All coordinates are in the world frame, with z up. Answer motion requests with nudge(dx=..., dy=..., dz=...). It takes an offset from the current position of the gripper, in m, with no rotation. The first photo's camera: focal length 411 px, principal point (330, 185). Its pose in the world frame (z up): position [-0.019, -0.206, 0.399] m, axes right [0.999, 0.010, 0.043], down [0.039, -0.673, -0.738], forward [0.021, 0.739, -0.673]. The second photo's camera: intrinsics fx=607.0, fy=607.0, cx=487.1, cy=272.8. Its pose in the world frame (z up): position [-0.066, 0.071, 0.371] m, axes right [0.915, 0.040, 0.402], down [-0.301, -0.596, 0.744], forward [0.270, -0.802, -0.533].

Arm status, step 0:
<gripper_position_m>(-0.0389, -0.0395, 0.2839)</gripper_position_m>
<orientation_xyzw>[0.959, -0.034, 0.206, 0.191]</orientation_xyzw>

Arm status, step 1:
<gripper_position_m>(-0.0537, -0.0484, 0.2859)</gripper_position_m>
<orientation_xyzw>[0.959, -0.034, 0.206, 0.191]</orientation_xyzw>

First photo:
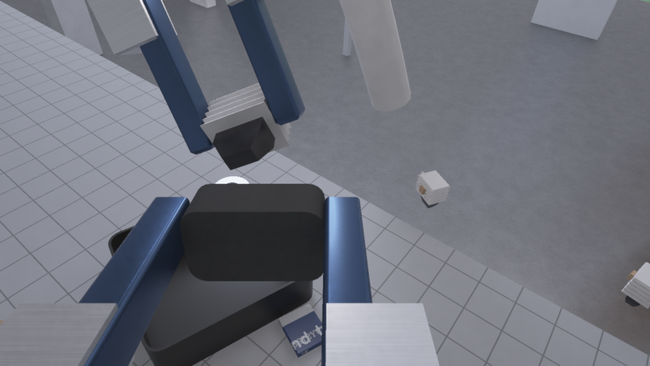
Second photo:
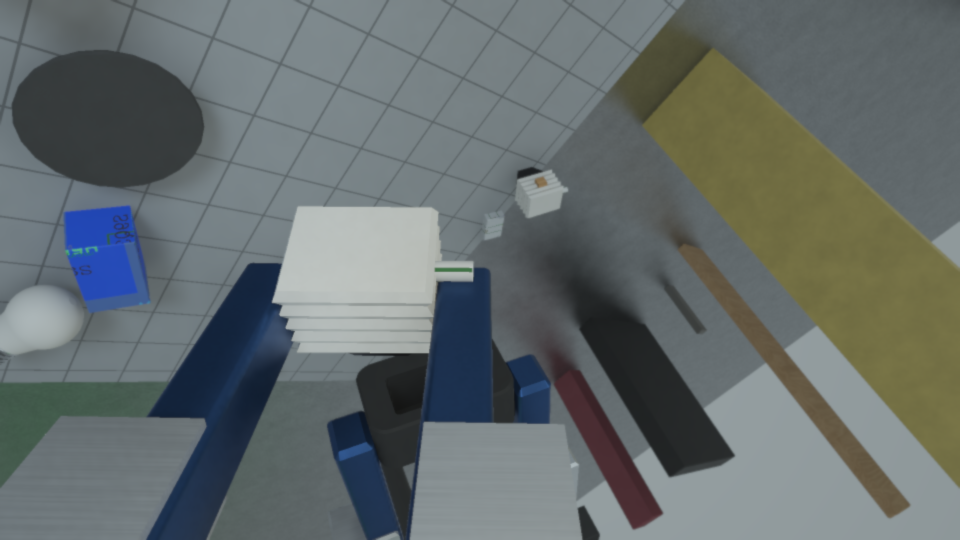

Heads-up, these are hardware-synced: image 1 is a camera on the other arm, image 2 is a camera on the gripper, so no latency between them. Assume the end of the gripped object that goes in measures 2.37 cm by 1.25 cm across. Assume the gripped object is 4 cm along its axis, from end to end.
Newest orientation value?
[0.959, -0.034, 0.206, 0.191]
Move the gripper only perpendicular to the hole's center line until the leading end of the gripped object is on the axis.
nudge(dx=0.0122, dy=-0.0015, dz=-0.0062)
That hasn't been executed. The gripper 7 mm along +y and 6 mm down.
nudge(dx=0.0000, dy=0.0070, dz=-0.0060)
